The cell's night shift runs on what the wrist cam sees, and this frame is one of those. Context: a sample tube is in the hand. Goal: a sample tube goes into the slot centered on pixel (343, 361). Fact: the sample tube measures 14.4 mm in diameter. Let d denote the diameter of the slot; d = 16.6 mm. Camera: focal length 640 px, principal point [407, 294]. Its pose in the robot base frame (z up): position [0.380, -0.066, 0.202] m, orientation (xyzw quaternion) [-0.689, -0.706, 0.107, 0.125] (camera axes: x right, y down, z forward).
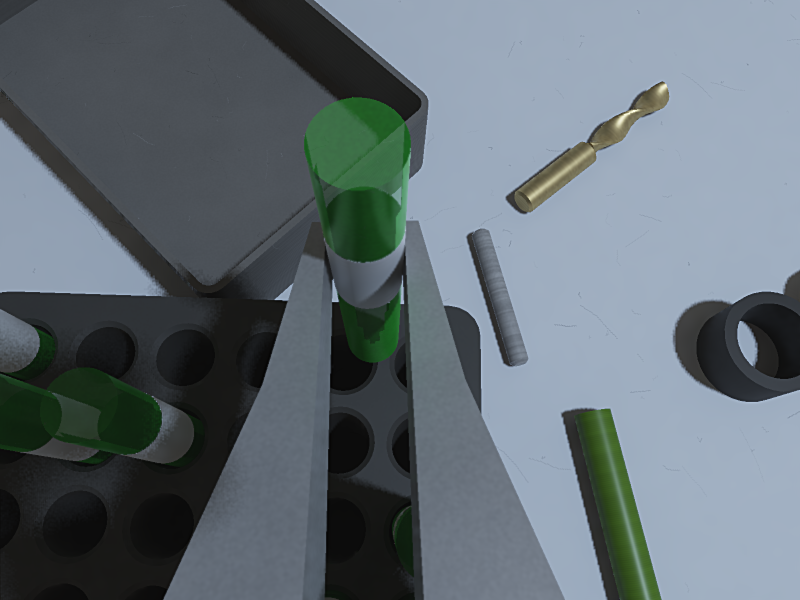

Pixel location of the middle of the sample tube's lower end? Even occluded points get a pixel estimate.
[373, 338]
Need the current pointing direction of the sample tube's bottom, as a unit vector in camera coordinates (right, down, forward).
[-0.03, 0.32, 0.95]
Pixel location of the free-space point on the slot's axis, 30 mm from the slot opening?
[336, 333]
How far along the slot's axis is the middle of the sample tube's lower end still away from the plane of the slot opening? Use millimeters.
Hard to tell from nearly end-on: probably 0 to 18 mm. A look from the side would help.
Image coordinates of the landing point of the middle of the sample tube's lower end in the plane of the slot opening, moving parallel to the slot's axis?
[373, 341]
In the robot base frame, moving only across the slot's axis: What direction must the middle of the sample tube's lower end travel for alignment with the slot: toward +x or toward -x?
+x
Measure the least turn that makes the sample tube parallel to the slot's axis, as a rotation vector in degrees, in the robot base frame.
[0, 0, 0]
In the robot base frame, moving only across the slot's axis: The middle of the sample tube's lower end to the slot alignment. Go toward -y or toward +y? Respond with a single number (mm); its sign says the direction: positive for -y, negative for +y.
8
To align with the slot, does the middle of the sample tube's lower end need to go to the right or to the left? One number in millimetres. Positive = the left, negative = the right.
8
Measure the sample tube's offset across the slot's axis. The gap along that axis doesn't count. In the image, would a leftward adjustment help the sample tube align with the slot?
Yes
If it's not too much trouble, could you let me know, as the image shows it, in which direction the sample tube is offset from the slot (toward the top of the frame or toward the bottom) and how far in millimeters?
Toward the top of the frame, 6 mm
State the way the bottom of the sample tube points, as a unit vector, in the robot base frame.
[0.00, 0.00, -1.00]
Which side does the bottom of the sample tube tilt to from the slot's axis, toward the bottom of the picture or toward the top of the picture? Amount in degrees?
0°
